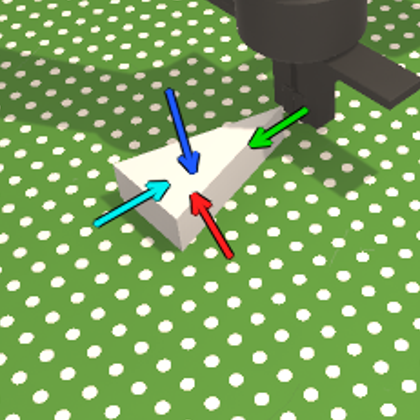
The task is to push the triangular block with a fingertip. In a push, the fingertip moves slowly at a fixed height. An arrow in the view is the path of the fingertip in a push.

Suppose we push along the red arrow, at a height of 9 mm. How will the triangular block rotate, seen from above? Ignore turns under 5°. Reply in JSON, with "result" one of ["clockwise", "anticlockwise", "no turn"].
{"result": "clockwise"}

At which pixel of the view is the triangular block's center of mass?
(195, 177)

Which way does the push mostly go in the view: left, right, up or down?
up
